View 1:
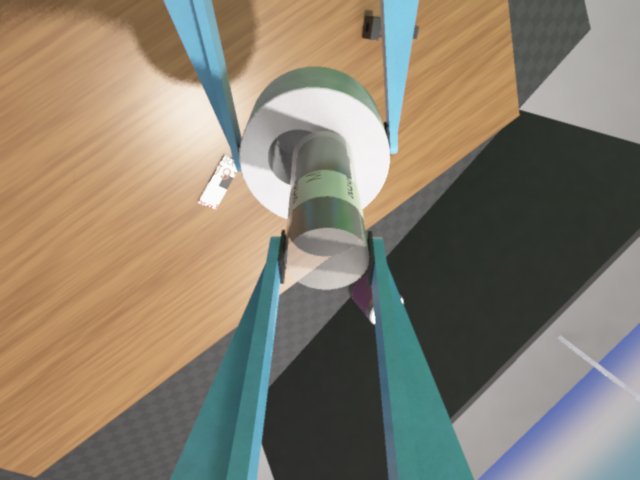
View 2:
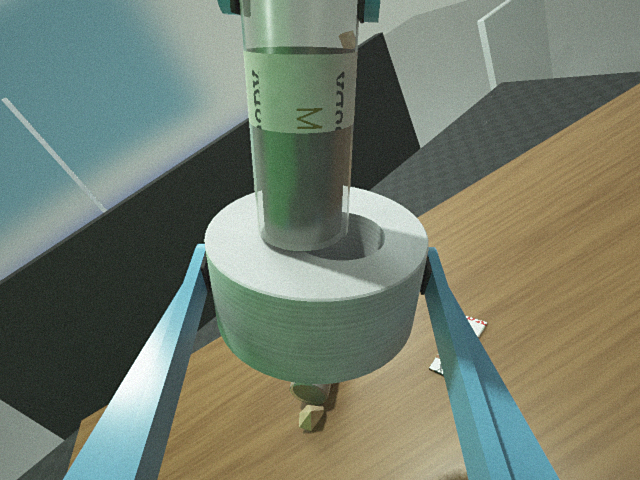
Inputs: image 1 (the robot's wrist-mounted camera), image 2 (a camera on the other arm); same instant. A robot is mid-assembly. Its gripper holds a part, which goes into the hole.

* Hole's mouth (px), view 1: [299, 159]
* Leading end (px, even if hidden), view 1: [323, 158]
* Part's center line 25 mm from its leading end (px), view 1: [324, 188]
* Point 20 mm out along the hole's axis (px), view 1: [297, 181]
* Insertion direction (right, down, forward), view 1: [0.01, -0.63, 0.78]
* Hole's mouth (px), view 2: [338, 233]
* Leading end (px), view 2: [303, 230]
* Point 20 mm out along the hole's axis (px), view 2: [341, 173]
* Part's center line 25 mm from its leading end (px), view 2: [302, 151]
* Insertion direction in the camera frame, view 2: [-0.02, 0.85, 0.53]
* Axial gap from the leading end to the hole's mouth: 0.7 mm
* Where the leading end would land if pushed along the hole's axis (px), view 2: [303, 232]
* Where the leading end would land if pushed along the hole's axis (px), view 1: [323, 157]
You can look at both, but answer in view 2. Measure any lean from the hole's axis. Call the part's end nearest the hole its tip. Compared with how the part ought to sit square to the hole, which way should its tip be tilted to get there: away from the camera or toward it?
Away from the camera
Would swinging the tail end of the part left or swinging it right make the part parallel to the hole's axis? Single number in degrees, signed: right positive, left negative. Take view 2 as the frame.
1
